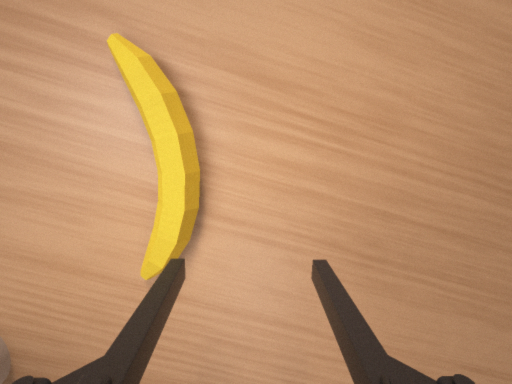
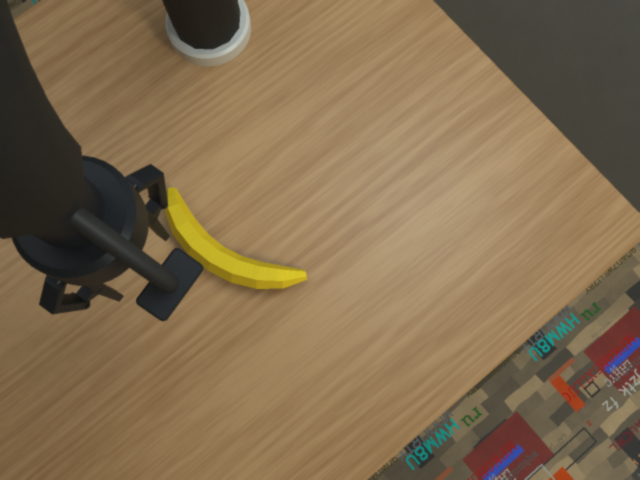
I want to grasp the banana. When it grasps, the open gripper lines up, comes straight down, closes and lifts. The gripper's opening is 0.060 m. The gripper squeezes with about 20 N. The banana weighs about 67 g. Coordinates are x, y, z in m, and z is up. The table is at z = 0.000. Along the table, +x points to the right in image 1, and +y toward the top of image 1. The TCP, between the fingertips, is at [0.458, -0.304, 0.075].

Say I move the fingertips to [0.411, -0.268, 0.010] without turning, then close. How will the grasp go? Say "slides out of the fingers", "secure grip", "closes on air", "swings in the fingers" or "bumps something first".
secure grip

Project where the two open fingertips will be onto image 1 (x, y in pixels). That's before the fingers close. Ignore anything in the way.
[137, 171] and [225, 172]

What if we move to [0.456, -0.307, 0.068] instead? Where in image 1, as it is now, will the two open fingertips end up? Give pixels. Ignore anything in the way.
[185, 267] and [304, 268]

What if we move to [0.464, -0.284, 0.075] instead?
[197, 229] and [329, 230]
